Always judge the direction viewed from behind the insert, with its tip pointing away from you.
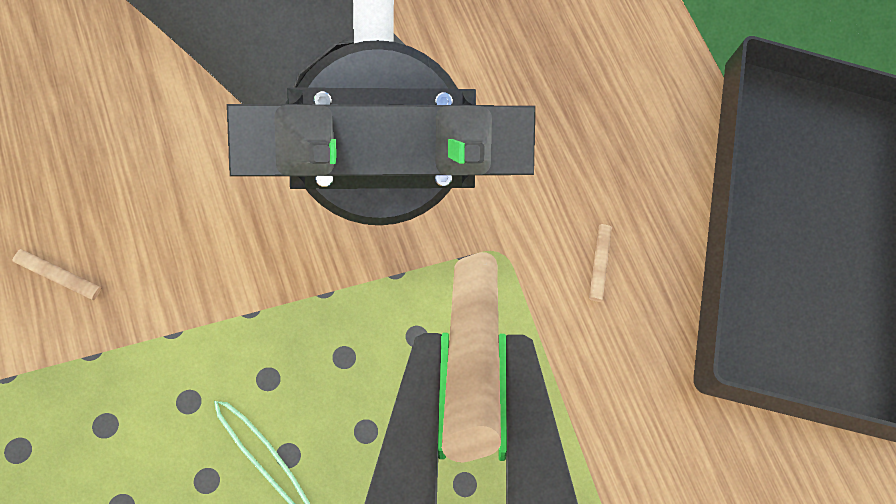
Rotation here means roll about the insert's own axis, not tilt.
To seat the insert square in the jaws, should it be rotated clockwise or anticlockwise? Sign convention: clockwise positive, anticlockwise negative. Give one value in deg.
23
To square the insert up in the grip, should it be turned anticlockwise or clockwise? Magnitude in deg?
23° clockwise
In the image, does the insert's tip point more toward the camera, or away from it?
Away
